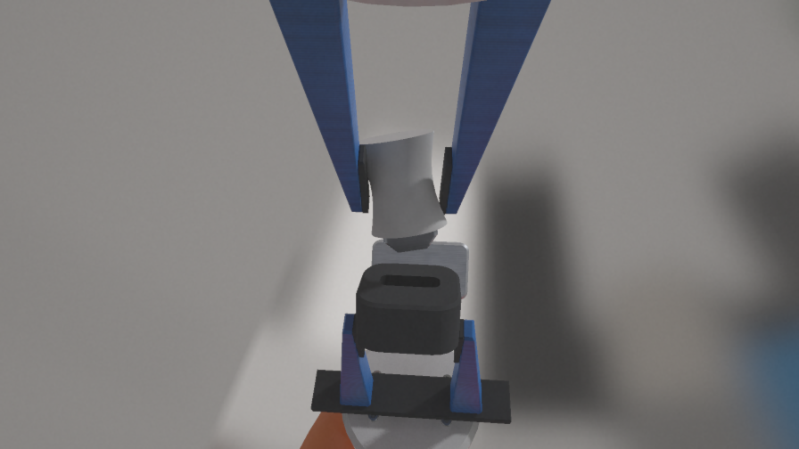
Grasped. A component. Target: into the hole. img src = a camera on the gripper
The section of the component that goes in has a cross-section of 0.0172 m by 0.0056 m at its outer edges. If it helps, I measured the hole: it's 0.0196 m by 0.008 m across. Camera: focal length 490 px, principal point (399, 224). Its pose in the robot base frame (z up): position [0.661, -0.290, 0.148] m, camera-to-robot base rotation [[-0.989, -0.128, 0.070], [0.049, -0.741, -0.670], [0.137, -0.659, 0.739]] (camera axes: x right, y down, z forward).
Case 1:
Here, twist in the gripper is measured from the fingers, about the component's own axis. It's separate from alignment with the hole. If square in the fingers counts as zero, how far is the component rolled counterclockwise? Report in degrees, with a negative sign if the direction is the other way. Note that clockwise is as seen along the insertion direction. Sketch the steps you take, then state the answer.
Across its tip, its midline runs from (397, 251) to (428, 246)
Square in the fingers, that would run from (397, 251) to (428, 246)
So it's rolled about 0°
Answer: 0

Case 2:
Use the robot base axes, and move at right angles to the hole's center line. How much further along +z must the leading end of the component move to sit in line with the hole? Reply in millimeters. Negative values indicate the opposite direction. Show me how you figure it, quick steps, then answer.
Move right ≈ -0.6 mm, along [-0.99, 0.05, 0.10]
Move to the far side ≈ 0.7 mm, along [0.07, -0.40, 0.92]
z: -0.6 × 0.1 + 0.7 × 0.92 = 0.6 mm
Answer: 0.6

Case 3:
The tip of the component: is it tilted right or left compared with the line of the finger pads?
right

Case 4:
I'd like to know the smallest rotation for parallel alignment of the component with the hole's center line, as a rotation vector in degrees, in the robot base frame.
[1, -4, 10]

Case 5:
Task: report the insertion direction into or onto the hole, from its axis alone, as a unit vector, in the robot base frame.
[-0.08, -0.92, -0.39]

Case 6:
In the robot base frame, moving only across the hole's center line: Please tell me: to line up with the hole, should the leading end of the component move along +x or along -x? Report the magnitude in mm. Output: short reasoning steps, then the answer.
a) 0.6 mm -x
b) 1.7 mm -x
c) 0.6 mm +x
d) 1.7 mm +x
Move right ≈ -0.6 mm, along [-0.99, 0.05, 0.10]
Move to the far side ≈ 0.7 mm, along [0.07, -0.40, 0.92]
x: -0.6 × -0.99 + 0.7 × 0.07 = 0.6 mm
Answer: c

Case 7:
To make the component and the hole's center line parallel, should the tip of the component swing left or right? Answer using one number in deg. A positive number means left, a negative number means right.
10

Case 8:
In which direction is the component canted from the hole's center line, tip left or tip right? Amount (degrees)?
10° right

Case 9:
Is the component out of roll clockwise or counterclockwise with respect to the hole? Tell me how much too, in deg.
3° counterclockwise
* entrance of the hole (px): (409, 281)
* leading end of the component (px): (412, 248)
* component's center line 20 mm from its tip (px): (402, 188)
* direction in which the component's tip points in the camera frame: [0.16, 0.94, 0.31]
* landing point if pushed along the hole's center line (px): (411, 282)
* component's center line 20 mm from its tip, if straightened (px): (414, 187)
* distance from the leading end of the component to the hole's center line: 1.0 mm
